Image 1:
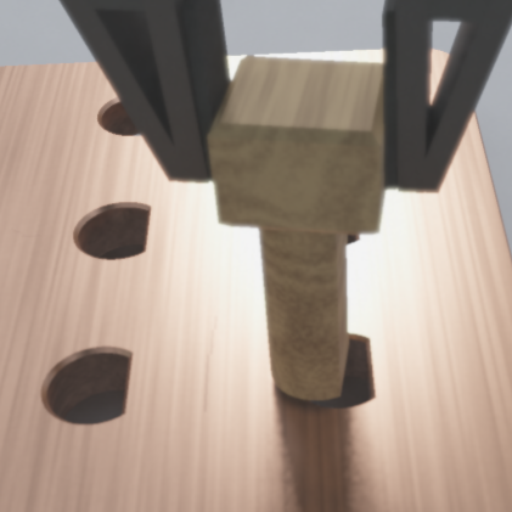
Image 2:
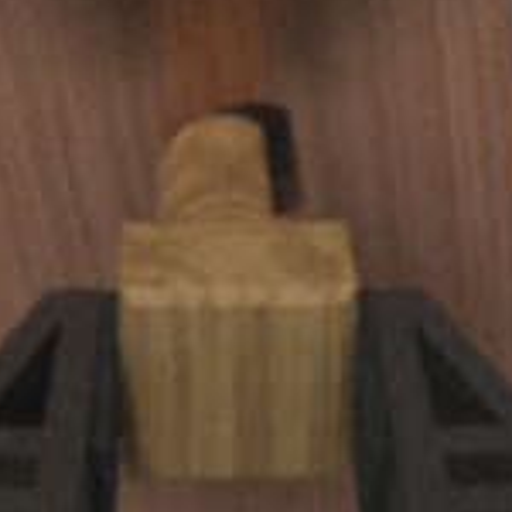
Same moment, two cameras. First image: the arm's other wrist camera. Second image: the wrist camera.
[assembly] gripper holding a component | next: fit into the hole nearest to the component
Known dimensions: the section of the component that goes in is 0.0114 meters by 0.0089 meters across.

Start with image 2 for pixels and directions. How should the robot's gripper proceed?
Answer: Swing the component's back end 4° further from the camera, pivoting on its leading end. Roll it 9° anticlockwise, as seen from its back end. Move the component 2.7 mm to the right. Then slide it straight in.
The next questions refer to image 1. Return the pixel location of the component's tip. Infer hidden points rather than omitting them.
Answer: (317, 367)
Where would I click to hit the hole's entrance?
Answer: (340, 369)
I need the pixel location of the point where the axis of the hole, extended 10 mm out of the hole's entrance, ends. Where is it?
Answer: (337, 308)
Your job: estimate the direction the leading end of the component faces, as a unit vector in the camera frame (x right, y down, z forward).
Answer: [-0.02, 0.74, 0.68]
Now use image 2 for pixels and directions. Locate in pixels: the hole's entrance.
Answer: (254, 167)
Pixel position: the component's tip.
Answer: (223, 175)
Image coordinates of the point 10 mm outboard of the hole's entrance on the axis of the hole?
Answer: (257, 225)
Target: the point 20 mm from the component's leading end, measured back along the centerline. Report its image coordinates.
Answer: (230, 284)
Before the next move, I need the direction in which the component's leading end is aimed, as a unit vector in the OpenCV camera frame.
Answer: [-0.02, -0.36, 0.93]
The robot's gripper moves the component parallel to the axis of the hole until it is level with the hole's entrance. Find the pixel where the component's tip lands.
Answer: (223, 172)
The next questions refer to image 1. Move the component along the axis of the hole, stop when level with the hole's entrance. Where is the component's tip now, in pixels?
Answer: (318, 370)
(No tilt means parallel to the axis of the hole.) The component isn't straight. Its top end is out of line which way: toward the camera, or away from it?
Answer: away
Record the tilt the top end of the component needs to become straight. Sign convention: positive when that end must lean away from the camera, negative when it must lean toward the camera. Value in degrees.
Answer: -4°
